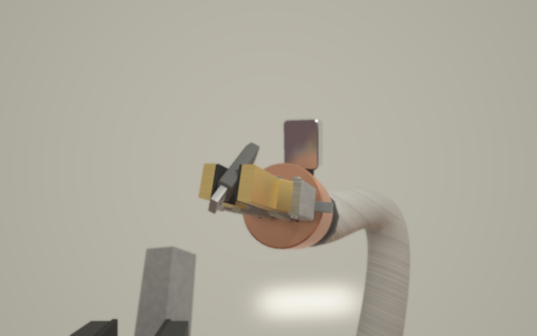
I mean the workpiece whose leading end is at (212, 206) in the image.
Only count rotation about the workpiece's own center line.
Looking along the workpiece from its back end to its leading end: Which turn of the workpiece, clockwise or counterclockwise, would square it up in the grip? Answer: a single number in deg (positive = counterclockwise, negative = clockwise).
-29.8

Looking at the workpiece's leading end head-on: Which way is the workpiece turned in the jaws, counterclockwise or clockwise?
Clockwise

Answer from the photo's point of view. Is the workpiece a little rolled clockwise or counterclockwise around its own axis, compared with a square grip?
Clockwise

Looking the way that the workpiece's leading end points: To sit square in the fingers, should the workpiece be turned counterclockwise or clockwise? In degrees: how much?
Clockwise, 29.8°
